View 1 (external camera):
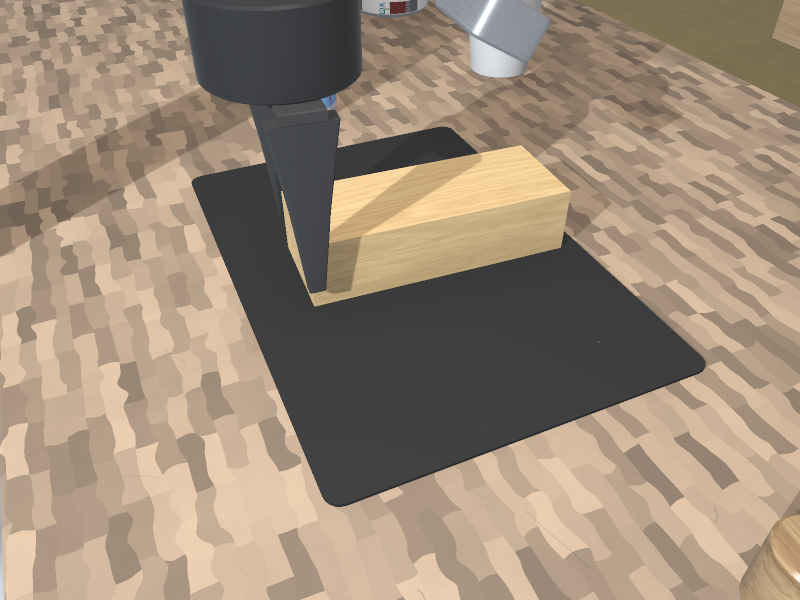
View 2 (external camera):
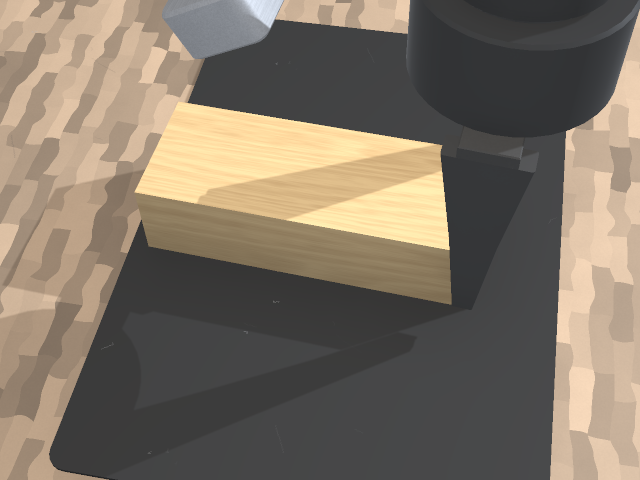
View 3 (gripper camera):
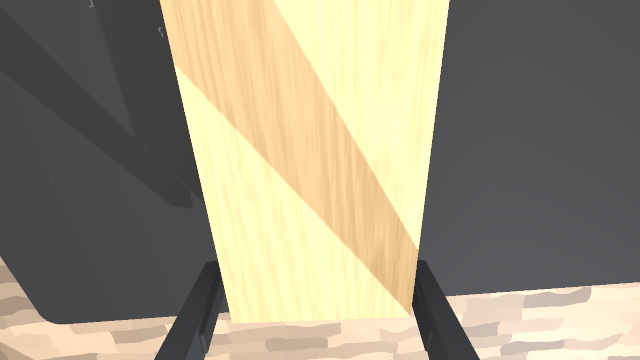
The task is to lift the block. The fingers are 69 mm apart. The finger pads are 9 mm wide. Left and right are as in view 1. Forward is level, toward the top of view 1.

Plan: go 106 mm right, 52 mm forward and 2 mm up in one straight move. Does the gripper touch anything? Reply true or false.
true
